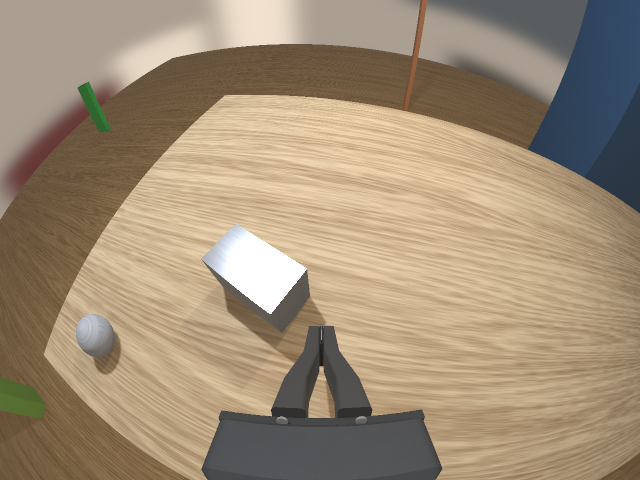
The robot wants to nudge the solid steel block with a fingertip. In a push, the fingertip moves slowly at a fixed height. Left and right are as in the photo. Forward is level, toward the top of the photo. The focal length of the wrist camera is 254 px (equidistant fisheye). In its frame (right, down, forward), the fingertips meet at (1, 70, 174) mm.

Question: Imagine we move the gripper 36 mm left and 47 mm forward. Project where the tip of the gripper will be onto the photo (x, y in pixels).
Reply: (276, 278)

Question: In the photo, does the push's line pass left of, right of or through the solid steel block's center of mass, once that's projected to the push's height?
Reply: Right of it

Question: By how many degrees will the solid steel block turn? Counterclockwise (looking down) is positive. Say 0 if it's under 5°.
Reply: 8
